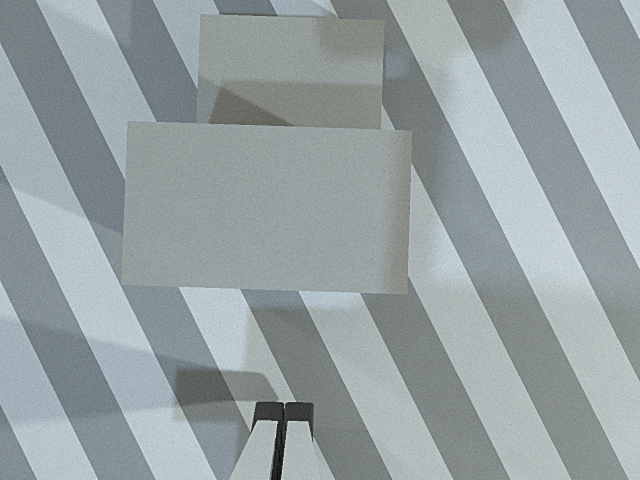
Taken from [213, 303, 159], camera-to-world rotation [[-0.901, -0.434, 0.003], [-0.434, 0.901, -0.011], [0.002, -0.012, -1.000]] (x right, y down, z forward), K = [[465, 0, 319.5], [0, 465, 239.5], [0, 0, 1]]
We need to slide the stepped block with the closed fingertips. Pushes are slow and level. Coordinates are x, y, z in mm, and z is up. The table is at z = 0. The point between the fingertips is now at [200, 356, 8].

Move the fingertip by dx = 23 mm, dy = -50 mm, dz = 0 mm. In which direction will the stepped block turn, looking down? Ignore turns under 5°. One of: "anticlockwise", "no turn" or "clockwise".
no turn

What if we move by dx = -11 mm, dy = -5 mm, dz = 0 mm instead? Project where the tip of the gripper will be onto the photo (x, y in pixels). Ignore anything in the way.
[322, 409]

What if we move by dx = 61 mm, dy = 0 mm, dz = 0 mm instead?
[116, 328]
